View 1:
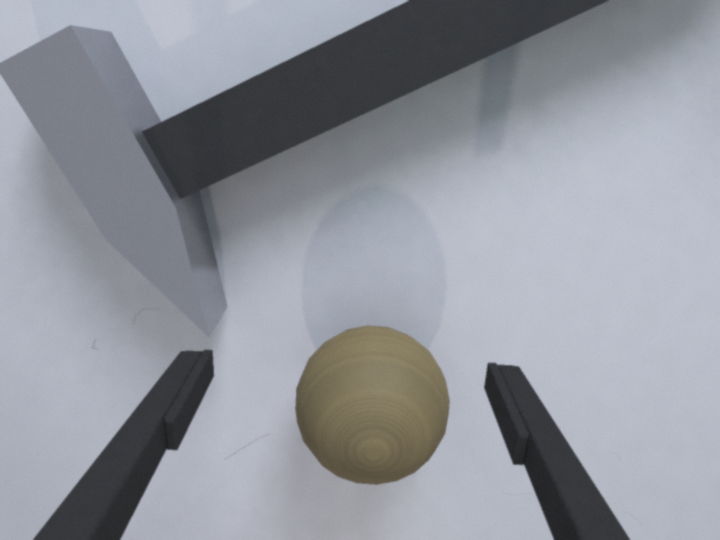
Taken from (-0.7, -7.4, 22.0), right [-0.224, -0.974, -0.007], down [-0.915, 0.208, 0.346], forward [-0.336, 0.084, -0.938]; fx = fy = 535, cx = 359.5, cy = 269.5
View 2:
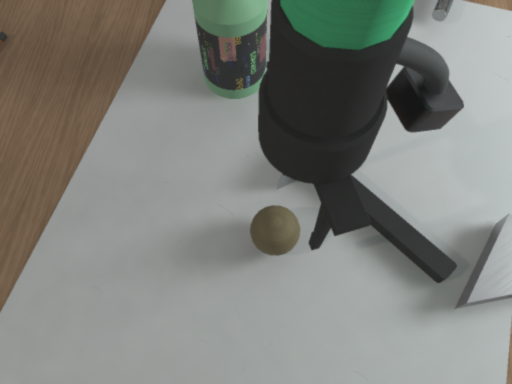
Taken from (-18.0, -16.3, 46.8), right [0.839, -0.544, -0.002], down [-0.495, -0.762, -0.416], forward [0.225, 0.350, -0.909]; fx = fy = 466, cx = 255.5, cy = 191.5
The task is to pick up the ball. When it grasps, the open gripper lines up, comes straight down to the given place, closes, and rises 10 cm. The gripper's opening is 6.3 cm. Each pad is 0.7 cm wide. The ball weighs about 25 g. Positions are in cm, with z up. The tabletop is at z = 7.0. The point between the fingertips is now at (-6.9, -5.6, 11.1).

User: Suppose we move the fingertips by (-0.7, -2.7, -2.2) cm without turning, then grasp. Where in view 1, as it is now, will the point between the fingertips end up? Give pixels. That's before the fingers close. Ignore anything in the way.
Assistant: (453, 330)

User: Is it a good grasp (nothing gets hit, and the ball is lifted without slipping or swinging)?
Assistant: No

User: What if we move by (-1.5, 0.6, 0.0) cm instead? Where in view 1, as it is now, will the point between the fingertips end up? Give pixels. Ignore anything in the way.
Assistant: (339, 427)

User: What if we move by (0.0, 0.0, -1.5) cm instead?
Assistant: (351, 338)

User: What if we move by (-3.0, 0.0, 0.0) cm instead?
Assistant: (377, 469)

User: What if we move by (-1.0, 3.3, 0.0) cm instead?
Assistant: (228, 430)

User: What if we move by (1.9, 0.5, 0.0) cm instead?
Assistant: (309, 297)

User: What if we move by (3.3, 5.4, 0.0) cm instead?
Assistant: (77, 287)

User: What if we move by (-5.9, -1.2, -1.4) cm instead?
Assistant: (439, 509)
